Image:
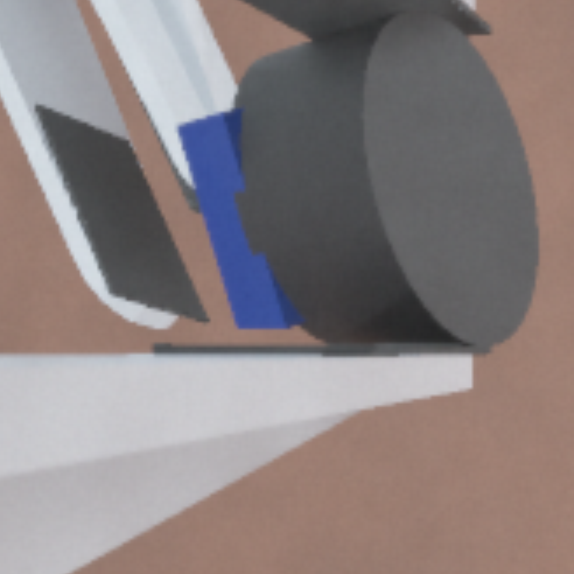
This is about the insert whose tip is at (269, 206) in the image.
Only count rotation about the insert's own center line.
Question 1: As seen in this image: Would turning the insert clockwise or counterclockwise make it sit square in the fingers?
clockwise
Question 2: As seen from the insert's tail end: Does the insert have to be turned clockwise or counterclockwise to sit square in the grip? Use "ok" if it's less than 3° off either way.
clockwise
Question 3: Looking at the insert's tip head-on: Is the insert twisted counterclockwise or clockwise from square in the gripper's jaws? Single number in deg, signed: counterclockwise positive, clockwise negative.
-19.5
